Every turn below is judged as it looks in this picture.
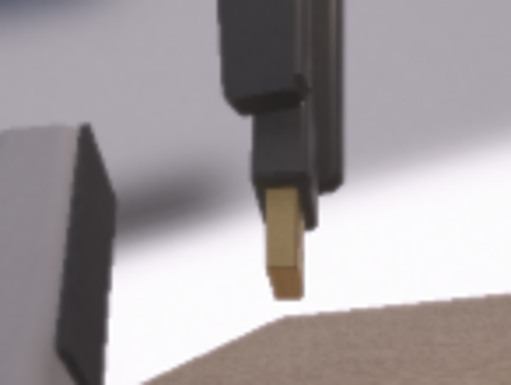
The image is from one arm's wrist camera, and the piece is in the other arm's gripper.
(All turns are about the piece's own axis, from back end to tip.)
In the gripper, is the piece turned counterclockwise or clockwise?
Clockwise
